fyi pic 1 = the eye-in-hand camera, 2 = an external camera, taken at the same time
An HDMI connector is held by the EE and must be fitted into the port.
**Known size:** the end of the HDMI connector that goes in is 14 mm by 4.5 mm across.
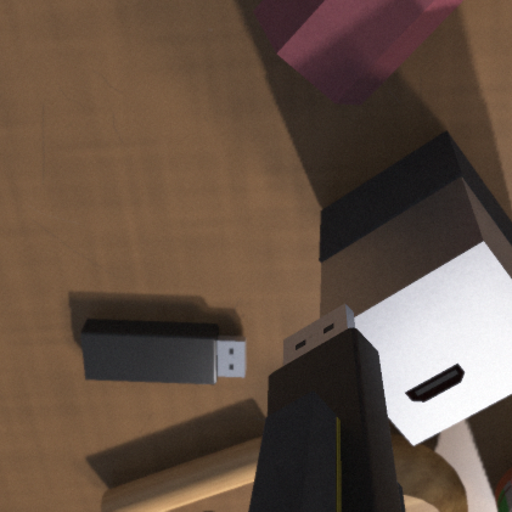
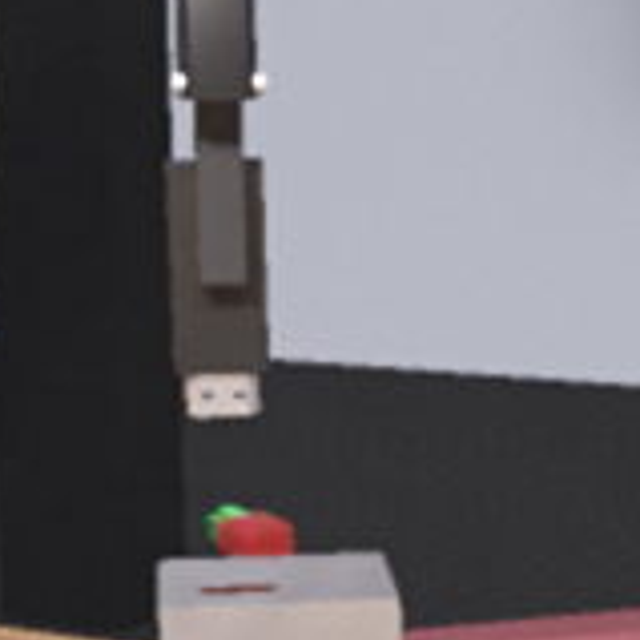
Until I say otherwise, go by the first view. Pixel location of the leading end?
x=321, y=328

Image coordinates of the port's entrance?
x=436, y=385

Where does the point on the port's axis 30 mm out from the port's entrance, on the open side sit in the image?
x=454, y=486

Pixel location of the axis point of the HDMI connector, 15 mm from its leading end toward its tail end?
x=324, y=388

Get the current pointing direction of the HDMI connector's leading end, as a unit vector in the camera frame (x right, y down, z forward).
[-0.05, -0.49, 0.87]

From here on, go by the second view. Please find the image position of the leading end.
x=223, y=413

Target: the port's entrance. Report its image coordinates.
x=238, y=589

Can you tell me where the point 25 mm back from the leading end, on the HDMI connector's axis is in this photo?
x=219, y=291

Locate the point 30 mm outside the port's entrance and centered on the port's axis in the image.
x=234, y=430

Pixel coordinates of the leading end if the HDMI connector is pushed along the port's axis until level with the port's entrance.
x=227, y=539

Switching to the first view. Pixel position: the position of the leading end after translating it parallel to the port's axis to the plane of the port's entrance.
x=323, y=255

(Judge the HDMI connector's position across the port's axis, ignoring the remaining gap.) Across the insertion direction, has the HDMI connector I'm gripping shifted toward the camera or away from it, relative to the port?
It has shifted toward the camera.

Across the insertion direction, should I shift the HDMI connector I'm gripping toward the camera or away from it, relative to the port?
I should shift it away from the camera.

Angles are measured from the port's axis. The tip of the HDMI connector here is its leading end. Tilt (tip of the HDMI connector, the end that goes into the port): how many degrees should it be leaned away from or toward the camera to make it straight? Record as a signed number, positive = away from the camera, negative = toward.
6°

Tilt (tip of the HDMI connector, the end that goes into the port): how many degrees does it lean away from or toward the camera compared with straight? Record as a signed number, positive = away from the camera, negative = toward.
-6°

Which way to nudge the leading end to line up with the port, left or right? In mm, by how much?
Right, 22.7 mm

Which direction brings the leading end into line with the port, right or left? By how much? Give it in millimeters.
Right, 22.7 mm

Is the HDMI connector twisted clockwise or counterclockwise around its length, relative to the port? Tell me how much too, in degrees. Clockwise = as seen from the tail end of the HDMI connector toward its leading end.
0°

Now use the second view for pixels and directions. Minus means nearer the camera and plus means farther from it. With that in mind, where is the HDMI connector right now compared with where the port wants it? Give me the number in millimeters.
+43.7 mm

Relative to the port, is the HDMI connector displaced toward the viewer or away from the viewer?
Away from the viewer
